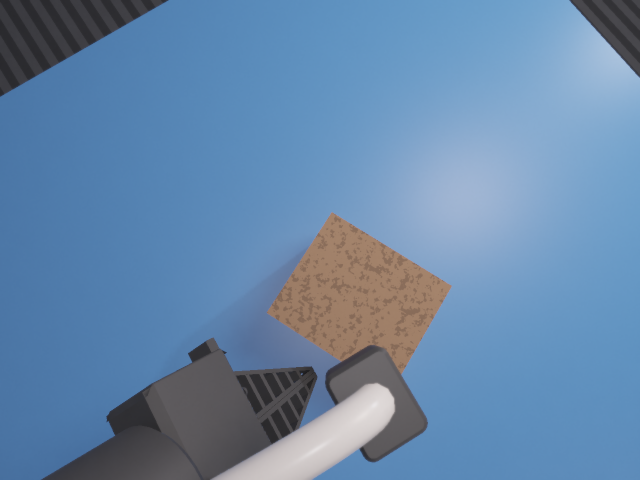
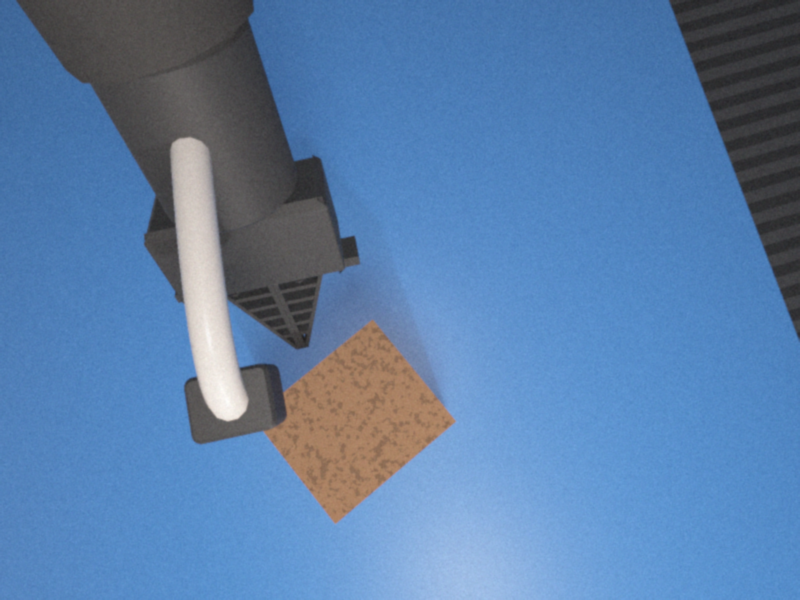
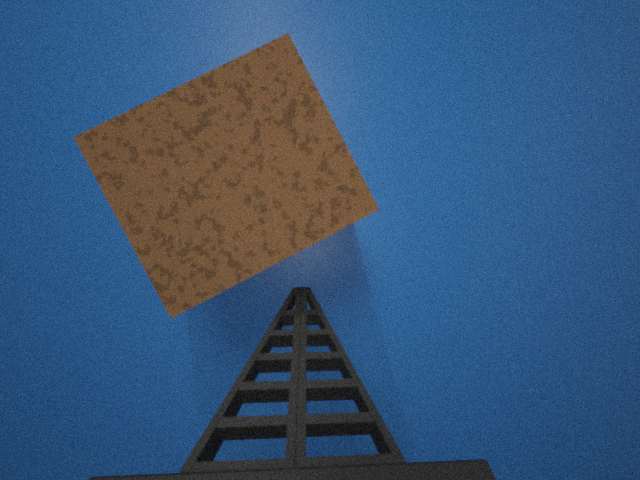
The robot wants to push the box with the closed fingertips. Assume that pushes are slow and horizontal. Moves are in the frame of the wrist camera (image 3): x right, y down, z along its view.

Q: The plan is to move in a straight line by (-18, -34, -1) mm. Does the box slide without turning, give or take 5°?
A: Yes.

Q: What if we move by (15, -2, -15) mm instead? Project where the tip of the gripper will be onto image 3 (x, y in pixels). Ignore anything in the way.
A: (333, 295)
